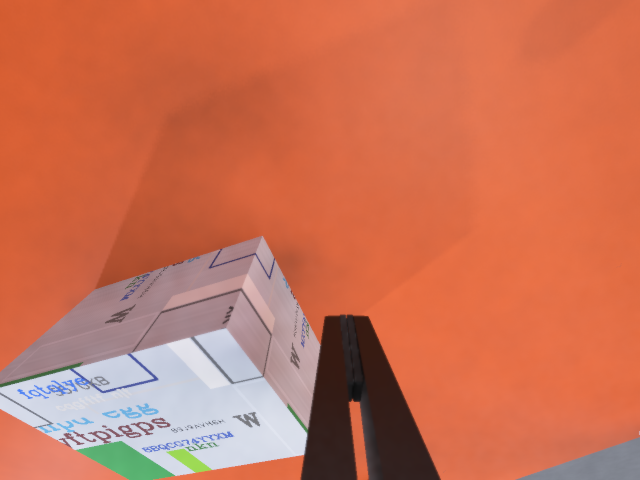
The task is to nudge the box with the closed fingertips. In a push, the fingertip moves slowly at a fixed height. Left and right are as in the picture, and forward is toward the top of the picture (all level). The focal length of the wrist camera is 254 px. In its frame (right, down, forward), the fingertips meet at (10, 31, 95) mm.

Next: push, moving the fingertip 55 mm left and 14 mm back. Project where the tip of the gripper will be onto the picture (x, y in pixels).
(206, 348)

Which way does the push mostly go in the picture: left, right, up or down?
left

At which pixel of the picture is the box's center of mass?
(196, 362)

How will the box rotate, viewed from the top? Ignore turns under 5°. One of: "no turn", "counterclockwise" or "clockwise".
counterclockwise
